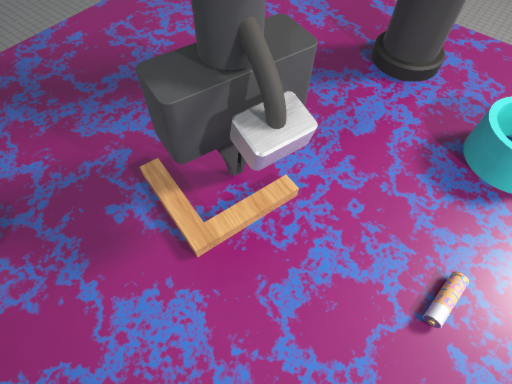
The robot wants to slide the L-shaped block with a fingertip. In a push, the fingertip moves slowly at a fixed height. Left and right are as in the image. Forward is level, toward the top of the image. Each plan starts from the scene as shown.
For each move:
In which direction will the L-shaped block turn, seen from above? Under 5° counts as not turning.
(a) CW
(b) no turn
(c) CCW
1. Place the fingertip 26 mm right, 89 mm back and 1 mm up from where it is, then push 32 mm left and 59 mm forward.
c
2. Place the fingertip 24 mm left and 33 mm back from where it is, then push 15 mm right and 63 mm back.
b
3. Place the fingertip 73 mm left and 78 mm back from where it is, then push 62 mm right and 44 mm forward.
b
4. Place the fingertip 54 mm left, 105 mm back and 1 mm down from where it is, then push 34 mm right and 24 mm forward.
c
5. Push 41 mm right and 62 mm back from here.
a
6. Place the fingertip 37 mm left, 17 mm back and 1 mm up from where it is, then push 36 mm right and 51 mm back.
b
